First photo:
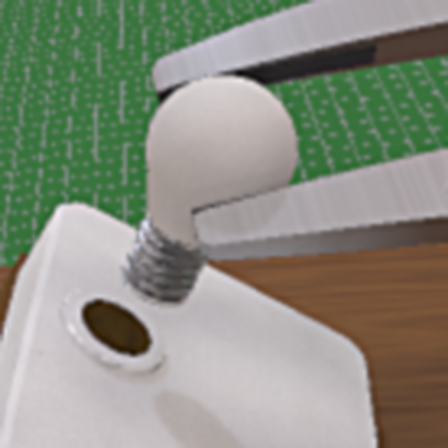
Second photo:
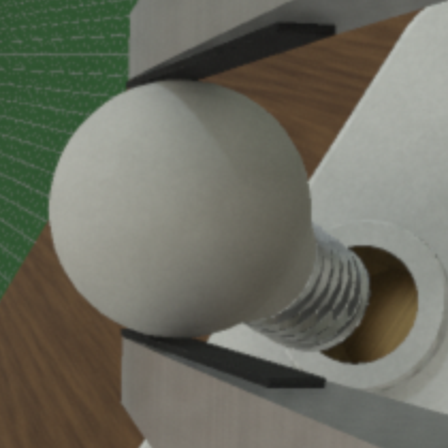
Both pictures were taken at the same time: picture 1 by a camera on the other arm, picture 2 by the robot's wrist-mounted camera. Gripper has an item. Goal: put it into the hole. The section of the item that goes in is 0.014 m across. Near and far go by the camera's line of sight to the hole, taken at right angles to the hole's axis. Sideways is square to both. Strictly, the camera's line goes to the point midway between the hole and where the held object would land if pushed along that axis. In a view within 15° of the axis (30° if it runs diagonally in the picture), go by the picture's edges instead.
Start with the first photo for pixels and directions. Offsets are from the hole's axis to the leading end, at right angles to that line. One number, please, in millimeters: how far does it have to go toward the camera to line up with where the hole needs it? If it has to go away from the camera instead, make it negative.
-1 mm
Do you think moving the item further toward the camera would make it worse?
Yes
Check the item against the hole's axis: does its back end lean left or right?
left
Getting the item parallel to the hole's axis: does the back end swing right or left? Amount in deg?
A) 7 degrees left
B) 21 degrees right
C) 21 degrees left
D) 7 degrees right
D
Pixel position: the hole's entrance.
(116, 327)
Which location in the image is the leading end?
(153, 285)
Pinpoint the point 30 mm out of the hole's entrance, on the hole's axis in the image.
(197, 209)
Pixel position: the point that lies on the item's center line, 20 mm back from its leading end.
(197, 196)
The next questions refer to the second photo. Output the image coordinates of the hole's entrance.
(356, 304)
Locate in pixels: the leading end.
(315, 297)
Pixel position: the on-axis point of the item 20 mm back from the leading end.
(228, 241)
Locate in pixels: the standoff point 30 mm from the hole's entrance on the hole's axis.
(253, 248)
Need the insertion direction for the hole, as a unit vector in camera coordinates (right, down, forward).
[0.61, 0.23, 0.76]
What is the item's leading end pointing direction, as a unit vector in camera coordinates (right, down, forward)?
[0.66, 0.32, 0.68]
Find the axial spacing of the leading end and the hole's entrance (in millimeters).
13
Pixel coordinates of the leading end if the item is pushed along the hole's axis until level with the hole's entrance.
(356, 318)
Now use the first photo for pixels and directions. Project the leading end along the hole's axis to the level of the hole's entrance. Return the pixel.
(120, 334)
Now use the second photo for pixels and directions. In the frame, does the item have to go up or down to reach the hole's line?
It has to go up in the frame.
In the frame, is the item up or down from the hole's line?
It's down from the line in the frame.
